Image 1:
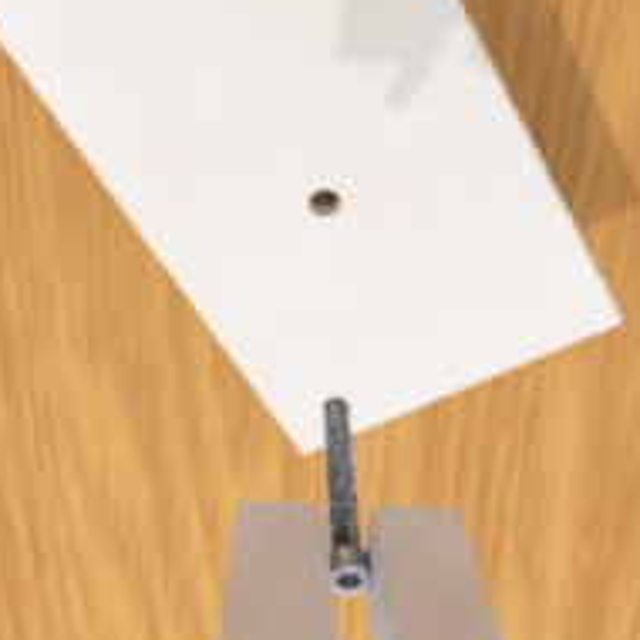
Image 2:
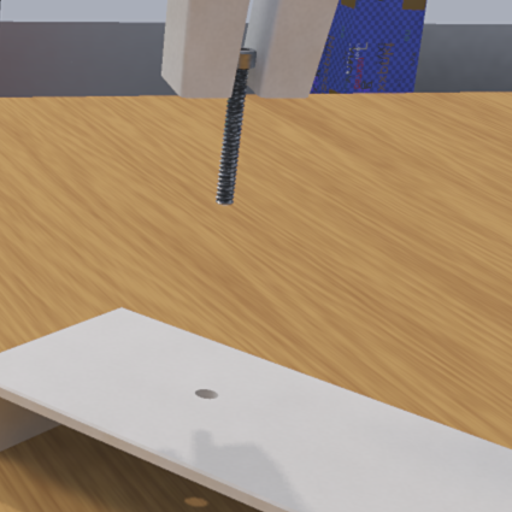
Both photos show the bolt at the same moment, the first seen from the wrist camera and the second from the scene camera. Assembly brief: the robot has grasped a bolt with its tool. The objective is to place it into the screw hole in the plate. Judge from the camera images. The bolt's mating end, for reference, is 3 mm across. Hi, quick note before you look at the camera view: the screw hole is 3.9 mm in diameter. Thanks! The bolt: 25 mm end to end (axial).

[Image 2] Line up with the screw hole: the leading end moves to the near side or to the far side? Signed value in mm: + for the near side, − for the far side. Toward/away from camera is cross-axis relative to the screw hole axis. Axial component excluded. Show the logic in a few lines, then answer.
Image 2: leading end at [224, 203], screw hole at [206, 394]
Image 1: leading end at [335, 405], screw hole at [324, 203]
Let g be the gap along the axis, d the offset away from image 2's camera, and s the offset to the right in image 2
s ≈ -0.7 mm
In image 2 it looks 30.4 mm out along the axis: 0.92 g + 0.4 d = 30.4
In image 1 it looks -0.4 mm across the axis (right is positive): -0.56 d - 0.83 s = -0.4
Solving: g = 32.3 mm, d = 1.8 mm
=> 1.8
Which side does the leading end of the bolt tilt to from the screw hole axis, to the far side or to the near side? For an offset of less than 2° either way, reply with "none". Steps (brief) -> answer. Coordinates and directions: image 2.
If it were straight, the bolt would be seen about 73° from end-on
It's seen about 74° from end-on
Its tail end leans 74 - 73 = 1° to the far side, so its leading end points to the near side
=> none
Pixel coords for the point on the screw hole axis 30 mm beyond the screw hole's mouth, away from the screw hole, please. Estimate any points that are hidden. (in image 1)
[337, 376]
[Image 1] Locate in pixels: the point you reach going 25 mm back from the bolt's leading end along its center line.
[348, 581]
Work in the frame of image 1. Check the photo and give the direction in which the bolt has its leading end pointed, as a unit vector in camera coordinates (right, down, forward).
[-0.04, -0.76, 0.65]
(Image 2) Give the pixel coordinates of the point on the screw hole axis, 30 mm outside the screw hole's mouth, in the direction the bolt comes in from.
[226, 220]
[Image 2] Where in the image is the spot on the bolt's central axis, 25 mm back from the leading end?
[242, 49]
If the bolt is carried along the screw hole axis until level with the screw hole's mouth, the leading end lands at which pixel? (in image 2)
[202, 389]
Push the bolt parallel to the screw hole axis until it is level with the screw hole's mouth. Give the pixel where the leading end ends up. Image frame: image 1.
[322, 217]
